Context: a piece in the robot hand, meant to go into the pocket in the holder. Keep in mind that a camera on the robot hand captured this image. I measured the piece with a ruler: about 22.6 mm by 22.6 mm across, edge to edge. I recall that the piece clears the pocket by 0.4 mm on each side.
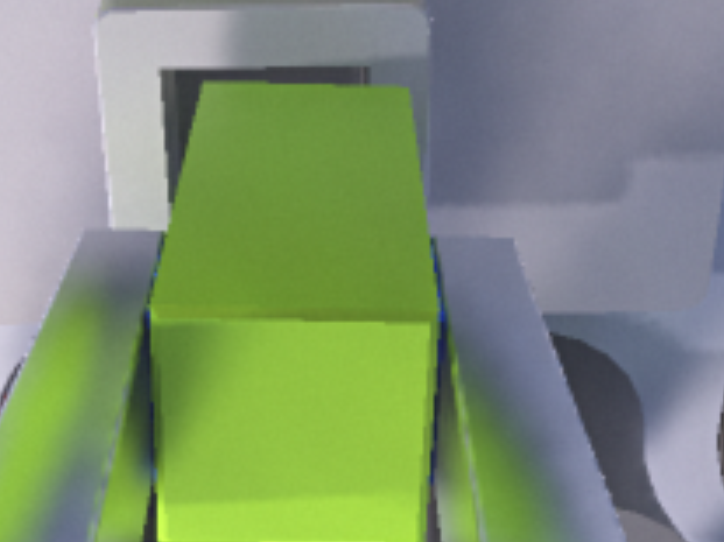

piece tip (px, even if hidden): (304, 177)
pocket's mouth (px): (267, 163)
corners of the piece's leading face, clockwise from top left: (210, 85), (401, 90), (393, 263), (213, 259)
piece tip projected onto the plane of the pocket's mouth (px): (304, 167)

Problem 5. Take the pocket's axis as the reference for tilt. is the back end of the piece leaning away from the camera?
no

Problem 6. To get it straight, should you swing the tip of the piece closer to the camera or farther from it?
closer

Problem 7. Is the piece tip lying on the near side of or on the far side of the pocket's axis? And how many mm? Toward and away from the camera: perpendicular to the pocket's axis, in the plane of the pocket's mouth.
0.5 mm to the far side

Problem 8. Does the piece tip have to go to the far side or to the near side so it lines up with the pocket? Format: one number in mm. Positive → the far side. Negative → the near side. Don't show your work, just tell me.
-0.5

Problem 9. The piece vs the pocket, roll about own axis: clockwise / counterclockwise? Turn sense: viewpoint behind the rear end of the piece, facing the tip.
clockwise

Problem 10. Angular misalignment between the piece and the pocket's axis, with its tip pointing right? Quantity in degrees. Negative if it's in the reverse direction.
+1.9
